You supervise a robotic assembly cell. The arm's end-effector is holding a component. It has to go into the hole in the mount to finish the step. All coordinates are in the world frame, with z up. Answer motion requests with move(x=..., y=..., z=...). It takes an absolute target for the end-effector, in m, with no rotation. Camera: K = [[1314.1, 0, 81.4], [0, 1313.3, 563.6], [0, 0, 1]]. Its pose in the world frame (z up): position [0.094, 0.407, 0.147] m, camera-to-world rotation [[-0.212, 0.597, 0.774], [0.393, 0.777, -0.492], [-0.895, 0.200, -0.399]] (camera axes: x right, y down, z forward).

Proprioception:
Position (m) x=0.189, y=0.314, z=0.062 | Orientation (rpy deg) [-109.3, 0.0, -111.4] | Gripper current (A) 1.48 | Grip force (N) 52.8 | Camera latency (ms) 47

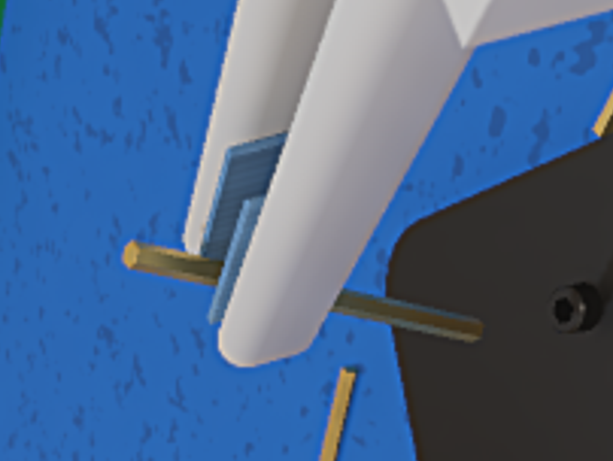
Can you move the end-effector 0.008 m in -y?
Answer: move(x=0.189, y=0.306, z=0.062)

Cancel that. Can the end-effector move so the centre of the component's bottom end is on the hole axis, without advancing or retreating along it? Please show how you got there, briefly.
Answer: Now at x=0.189, y=0.314, z=0.062
Move by x=-0.001, y=0.000, z=0.000
x: 0.189 - 0.001 = 0.188
y: 0.314 + 0.000 = 0.314
z: 0.062 + 0.000 = 0.062
Answer: move(x=0.188, y=0.314, z=0.062)
